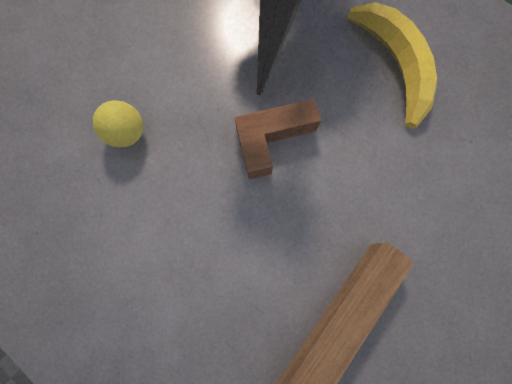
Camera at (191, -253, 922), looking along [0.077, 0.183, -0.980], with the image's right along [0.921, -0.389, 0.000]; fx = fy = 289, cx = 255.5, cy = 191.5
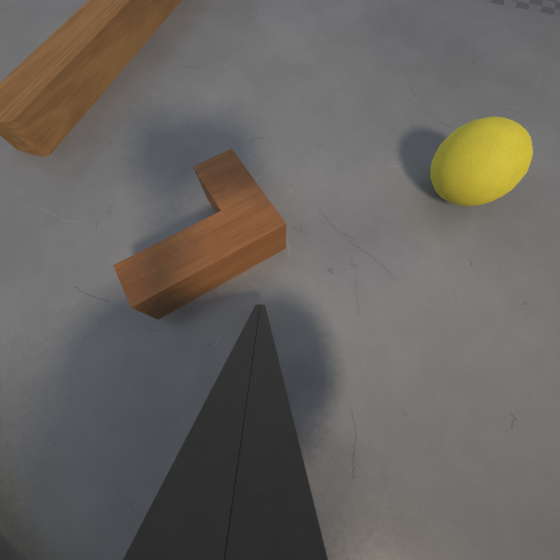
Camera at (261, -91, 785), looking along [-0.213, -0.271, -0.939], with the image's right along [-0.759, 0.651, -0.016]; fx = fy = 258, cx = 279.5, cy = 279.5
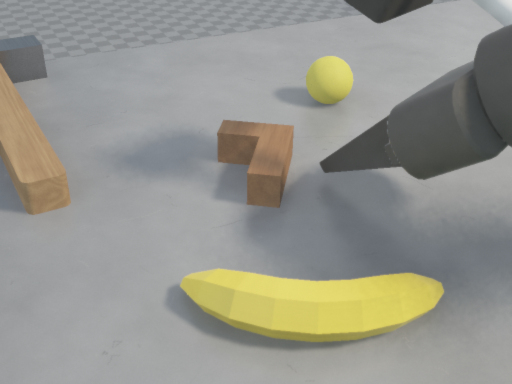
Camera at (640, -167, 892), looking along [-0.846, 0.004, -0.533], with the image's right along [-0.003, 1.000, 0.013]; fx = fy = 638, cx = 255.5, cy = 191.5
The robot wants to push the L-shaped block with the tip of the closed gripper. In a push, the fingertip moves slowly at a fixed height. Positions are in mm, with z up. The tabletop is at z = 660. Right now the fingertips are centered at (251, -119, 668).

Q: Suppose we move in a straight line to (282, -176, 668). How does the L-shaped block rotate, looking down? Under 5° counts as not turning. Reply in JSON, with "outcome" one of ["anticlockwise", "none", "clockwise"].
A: {"outcome": "clockwise"}

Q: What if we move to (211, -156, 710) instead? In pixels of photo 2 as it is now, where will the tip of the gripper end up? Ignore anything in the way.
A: (270, 145)

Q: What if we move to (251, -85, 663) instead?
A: (309, 368)
